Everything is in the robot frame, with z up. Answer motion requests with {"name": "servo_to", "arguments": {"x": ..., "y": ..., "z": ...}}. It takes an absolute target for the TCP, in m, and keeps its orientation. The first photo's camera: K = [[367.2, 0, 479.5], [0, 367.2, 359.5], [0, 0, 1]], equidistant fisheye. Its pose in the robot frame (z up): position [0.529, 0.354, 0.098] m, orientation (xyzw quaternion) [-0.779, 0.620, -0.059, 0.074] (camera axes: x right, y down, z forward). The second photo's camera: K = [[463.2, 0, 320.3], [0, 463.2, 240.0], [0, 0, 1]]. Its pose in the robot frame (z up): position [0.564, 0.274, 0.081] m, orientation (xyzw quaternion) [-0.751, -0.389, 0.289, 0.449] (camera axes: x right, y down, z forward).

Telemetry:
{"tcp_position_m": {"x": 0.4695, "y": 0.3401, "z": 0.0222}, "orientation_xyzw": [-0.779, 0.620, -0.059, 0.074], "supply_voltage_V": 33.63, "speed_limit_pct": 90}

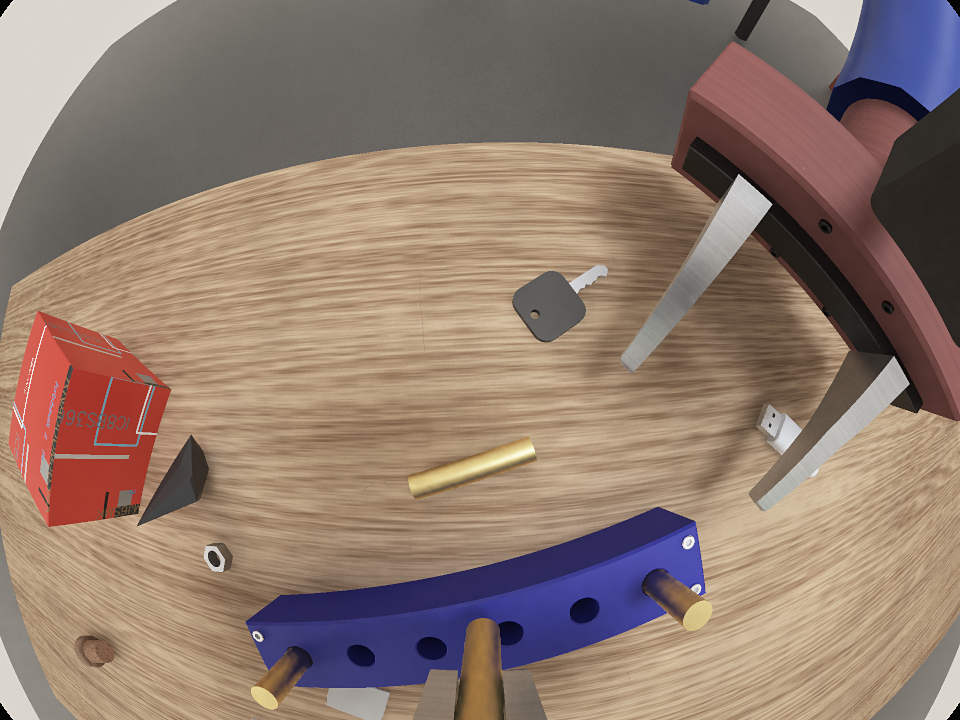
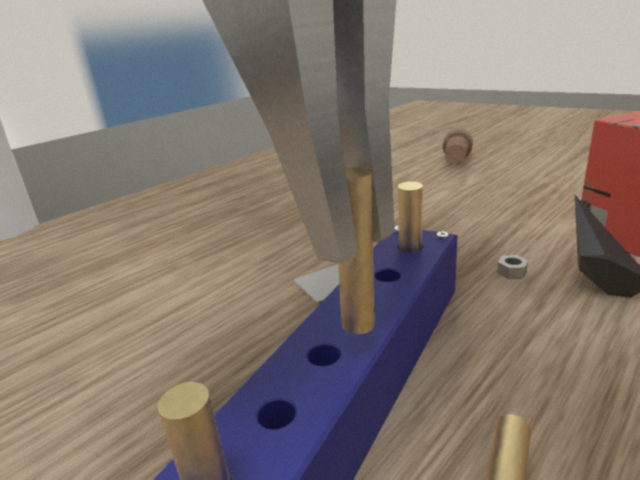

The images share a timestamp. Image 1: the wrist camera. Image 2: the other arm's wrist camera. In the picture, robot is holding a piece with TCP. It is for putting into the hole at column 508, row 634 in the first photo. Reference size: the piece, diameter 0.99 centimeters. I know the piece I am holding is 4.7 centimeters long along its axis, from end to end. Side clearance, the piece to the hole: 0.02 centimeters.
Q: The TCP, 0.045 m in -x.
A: {"name": "servo_to", "arguments": {"x": 0.4245, "y": 0.3401, "z": 0.0222}}
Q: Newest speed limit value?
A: 90%
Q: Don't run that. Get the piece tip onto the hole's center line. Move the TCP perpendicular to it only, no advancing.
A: {"name": "servo_to", "arguments": {"x": 0.4640, "y": 0.3303, "z": 0.0222}}
